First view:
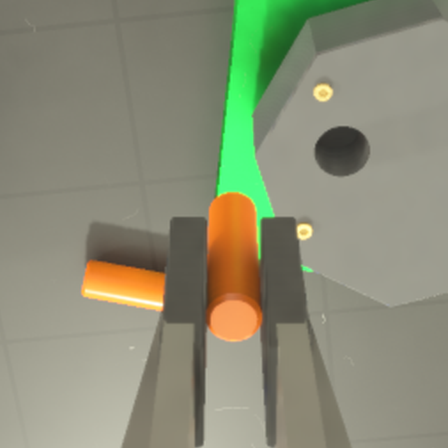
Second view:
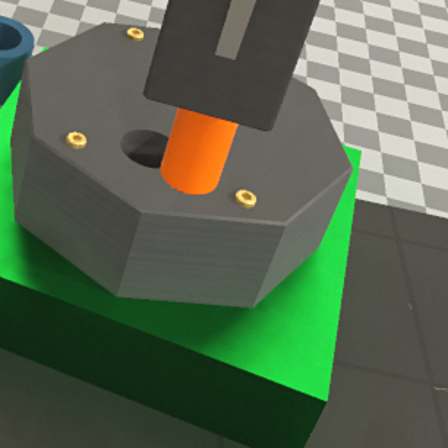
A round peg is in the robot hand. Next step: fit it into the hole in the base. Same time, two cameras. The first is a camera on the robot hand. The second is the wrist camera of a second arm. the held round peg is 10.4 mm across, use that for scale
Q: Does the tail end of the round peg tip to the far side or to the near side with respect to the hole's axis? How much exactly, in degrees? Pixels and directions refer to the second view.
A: 0 deg

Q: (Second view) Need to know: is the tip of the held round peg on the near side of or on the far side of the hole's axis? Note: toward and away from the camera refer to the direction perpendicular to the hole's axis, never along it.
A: near side

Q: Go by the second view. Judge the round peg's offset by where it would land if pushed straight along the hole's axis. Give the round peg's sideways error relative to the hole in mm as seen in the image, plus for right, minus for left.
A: +8.3 mm
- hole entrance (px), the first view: [342, 151]
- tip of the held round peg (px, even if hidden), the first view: [232, 210]
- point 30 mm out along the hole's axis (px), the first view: [358, 218]
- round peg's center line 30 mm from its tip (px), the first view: [233, 289]
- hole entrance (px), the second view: [150, 148]
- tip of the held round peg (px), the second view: [187, 178]
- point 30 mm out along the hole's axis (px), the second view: [186, 26]
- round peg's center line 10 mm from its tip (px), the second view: [201, 134]
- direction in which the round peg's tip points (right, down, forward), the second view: [-0.14, 0.81, 0.56]
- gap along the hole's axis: 14.2 mm
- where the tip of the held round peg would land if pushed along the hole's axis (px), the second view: [168, 236]
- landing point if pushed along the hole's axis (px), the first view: [232, 180]

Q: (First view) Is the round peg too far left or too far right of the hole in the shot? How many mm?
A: Left, 26.0 mm

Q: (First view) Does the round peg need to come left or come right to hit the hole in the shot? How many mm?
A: Right, 26.0 mm
